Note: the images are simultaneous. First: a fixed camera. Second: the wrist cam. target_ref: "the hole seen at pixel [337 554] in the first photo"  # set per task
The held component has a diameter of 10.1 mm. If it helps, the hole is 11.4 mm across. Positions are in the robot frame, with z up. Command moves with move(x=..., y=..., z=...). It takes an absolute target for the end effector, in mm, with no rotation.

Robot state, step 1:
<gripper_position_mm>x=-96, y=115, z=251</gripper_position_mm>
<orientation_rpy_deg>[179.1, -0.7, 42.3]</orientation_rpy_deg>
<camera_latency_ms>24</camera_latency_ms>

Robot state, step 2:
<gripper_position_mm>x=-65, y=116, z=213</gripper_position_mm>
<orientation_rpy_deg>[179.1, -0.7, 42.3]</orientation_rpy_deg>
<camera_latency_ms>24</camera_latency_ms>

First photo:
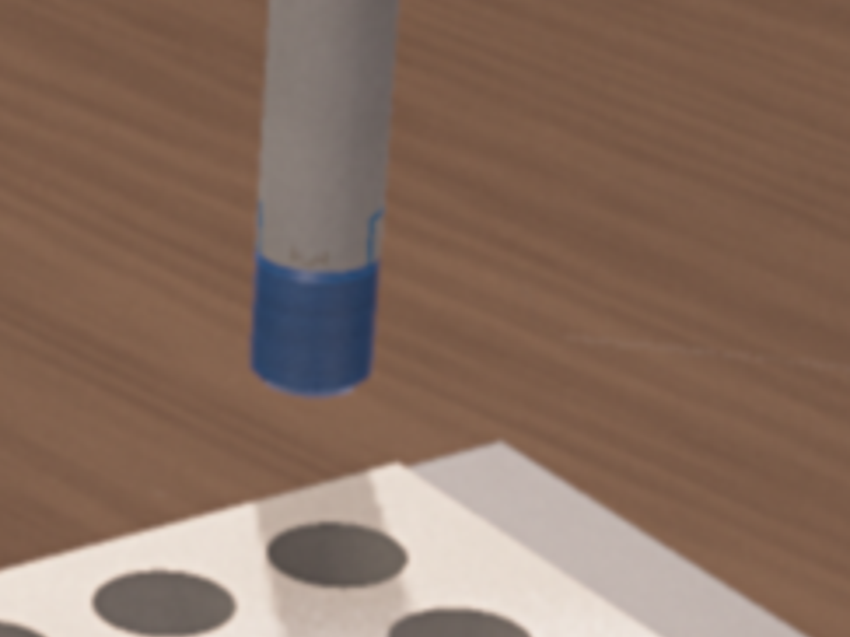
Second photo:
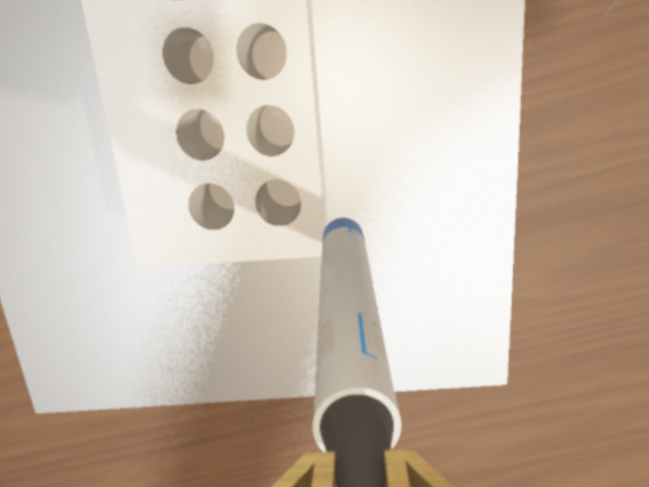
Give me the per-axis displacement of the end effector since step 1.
x=31, y=1, z=-38
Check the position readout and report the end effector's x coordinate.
-65
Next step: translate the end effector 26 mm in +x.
move(x=-39, y=116, z=213)
